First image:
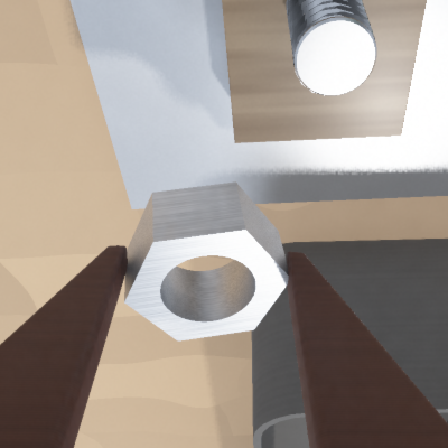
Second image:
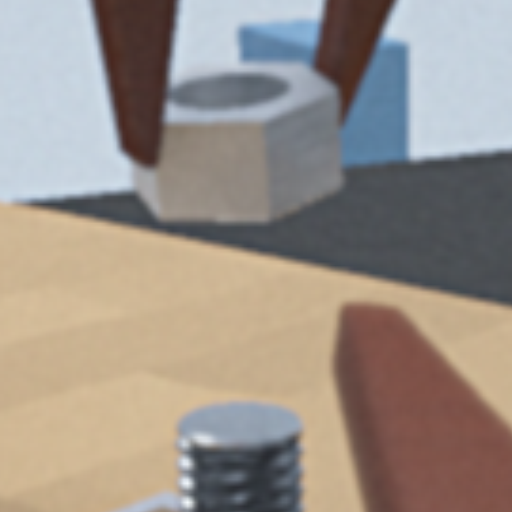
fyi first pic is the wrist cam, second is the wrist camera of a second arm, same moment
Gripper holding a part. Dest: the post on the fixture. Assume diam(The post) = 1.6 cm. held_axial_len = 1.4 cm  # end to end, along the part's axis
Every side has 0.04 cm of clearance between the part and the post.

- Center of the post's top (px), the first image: (335, 60)
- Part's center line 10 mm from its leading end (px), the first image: (207, 276)
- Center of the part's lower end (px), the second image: (235, 187)
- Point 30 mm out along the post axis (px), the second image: (231, 175)
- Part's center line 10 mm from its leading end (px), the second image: (230, 116)
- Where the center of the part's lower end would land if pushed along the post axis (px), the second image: (240, 337)
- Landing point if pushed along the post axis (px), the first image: (207, 170)
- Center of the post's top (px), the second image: (238, 420)

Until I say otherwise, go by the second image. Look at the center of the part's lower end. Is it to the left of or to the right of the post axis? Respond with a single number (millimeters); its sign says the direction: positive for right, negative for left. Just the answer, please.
0.5
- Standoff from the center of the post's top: 21.2 mm
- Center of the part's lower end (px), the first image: (202, 239)
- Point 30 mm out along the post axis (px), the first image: (358, 160)

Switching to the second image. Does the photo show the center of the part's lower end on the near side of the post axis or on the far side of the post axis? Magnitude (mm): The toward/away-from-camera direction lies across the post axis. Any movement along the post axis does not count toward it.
Far side, 36.0 mm

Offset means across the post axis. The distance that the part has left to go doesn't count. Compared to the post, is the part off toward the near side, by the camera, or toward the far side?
Toward the far side, 36.0 mm.

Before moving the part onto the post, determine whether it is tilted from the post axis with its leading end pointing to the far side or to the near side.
Far side
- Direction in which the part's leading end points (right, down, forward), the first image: [-0.15, -0.69, 0.70]

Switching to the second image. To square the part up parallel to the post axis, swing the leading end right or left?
Left
